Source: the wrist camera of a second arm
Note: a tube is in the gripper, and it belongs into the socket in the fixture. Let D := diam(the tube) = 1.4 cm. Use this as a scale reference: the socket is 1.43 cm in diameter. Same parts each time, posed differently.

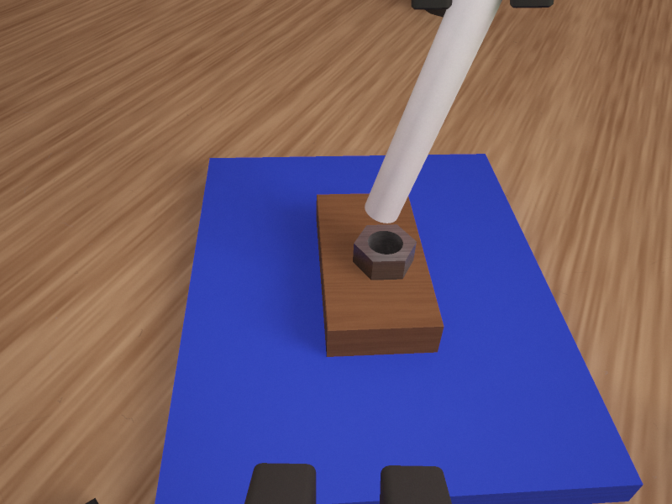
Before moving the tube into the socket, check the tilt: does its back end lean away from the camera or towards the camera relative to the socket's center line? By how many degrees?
Towards, 1°

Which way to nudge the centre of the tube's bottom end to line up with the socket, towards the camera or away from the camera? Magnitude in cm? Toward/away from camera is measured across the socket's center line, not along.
Towards, 0.69 cm

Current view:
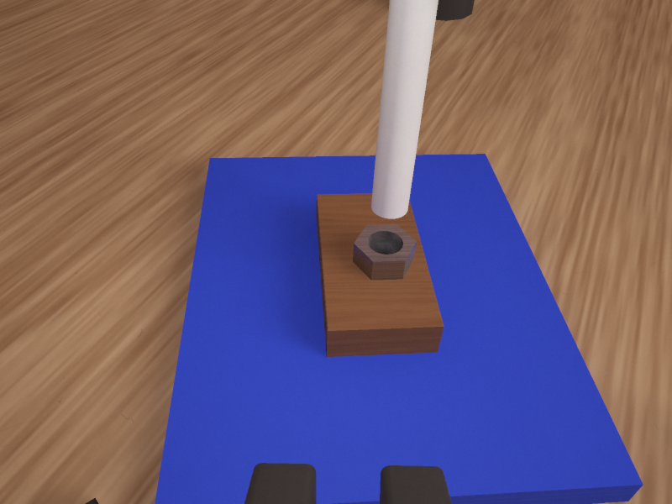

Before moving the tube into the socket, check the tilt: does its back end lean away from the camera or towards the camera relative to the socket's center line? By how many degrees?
0°

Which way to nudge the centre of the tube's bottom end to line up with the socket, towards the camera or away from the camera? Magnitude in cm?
0.00 cm

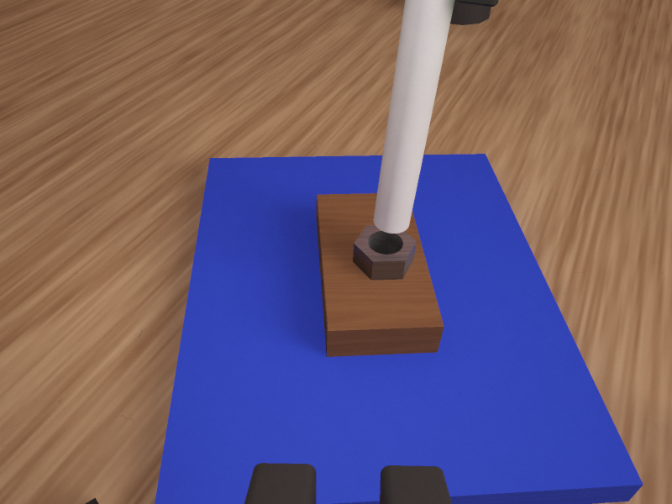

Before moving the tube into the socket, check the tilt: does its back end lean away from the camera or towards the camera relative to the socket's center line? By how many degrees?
0°

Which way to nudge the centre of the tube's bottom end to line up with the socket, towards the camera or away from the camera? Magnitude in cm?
Away, 0.08 cm

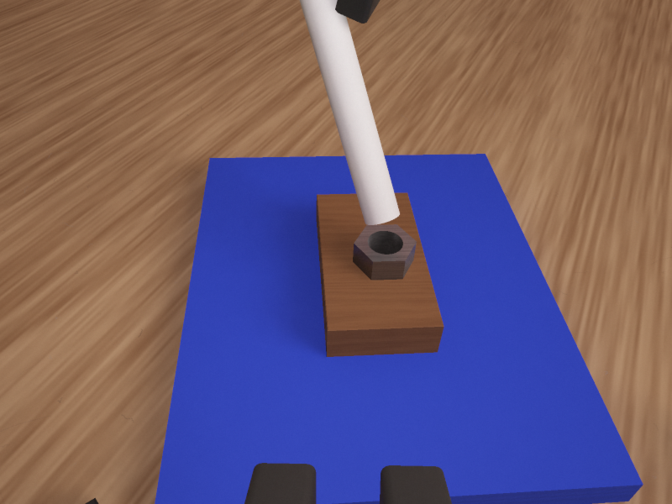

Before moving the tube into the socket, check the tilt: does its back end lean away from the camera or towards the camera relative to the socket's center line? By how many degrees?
Away, 22°

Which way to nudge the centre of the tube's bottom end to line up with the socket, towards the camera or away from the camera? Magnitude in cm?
Towards, 0.11 cm

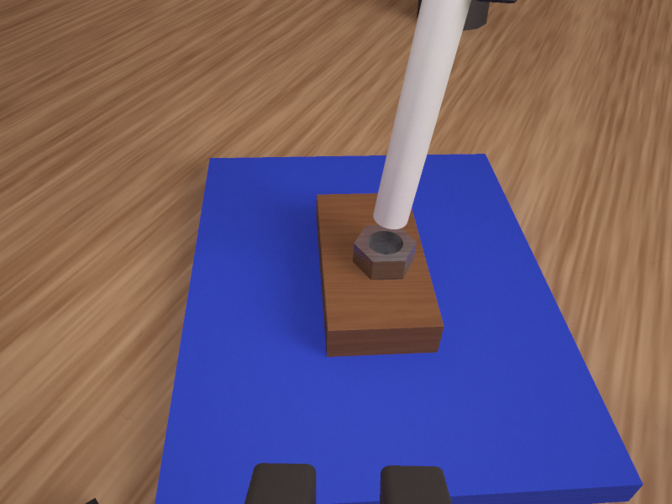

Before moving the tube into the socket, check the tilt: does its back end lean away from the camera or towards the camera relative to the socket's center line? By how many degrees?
Towards, 1°

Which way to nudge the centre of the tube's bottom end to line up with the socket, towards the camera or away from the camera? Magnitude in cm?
Towards, 0.56 cm

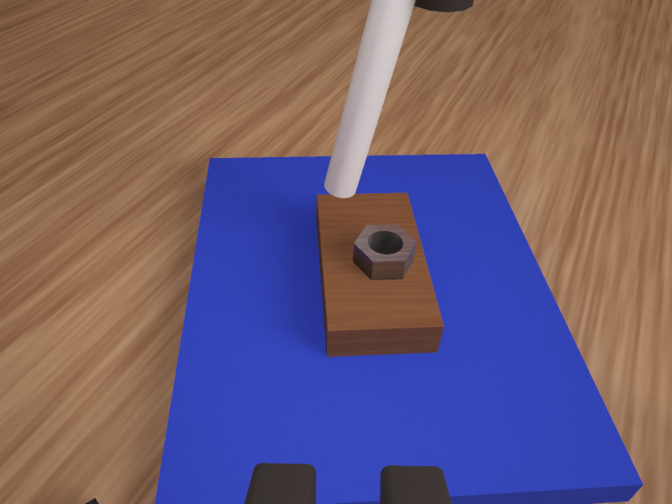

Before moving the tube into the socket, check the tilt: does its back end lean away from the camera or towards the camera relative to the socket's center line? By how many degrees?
Towards, 3°

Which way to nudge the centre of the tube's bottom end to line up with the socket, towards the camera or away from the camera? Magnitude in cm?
Towards, 2.71 cm

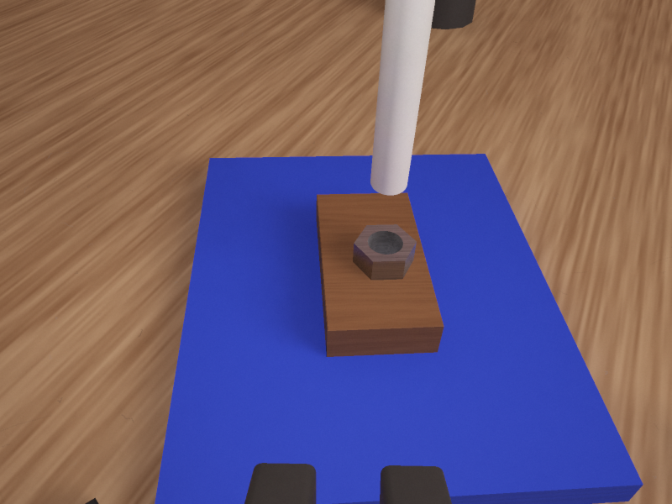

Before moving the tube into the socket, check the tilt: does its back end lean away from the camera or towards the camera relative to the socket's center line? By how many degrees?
Towards, 8°

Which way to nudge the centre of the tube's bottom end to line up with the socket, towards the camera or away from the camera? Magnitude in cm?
Towards, 0.58 cm

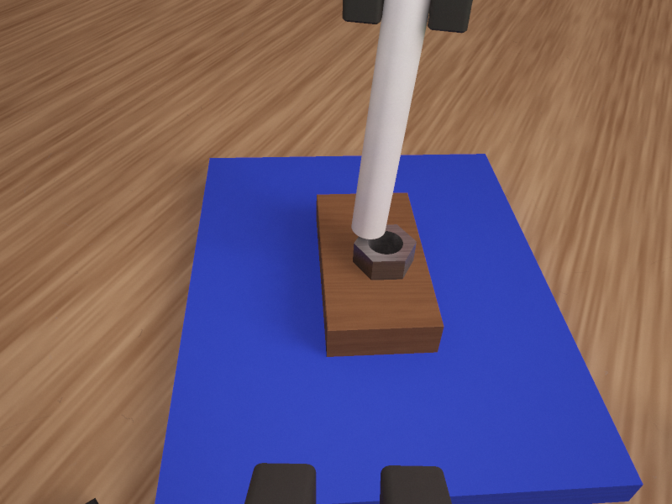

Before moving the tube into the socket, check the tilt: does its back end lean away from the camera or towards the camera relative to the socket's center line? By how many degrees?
Towards, 1°

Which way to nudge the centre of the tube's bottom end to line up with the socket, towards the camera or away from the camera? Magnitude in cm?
Towards, 0.68 cm
